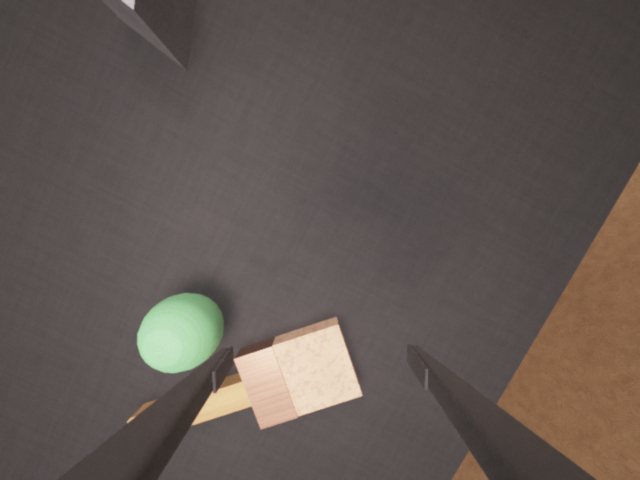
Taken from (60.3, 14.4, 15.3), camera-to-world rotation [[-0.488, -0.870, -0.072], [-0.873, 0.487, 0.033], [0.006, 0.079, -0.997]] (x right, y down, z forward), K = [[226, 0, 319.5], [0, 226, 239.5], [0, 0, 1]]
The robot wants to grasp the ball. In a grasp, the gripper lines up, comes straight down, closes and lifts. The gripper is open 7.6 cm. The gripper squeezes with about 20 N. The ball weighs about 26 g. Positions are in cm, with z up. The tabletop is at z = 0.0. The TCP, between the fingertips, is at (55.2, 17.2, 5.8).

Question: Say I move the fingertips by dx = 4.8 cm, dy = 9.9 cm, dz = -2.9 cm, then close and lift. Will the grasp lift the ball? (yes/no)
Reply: no

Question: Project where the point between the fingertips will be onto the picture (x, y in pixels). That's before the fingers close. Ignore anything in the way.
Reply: (126, 334)
